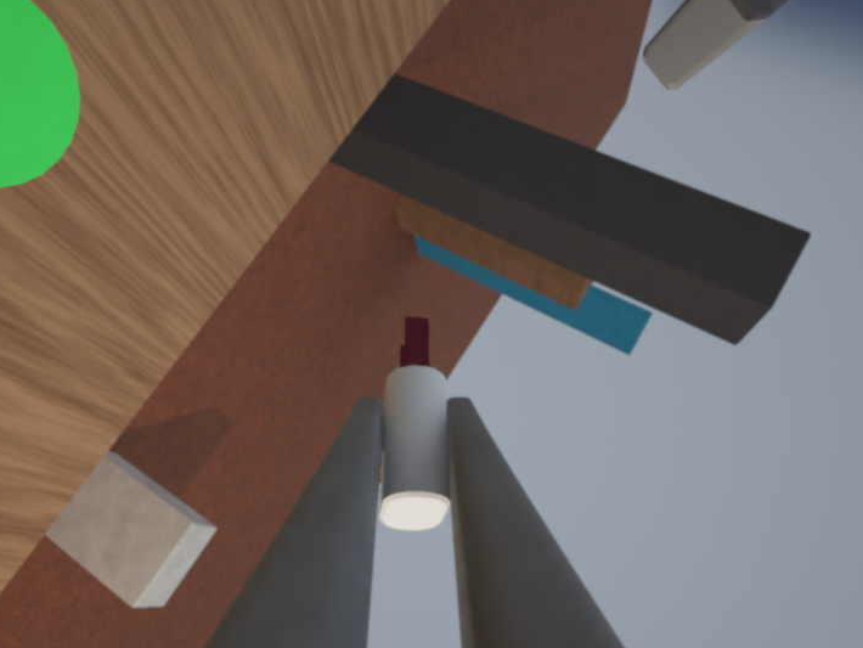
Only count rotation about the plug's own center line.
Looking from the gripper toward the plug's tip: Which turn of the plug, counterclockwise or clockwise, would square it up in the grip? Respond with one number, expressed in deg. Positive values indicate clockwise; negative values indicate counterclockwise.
-7

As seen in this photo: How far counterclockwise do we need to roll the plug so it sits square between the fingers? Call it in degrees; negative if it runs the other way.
7

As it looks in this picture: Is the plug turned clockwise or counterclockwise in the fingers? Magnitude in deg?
7 degrees clockwise
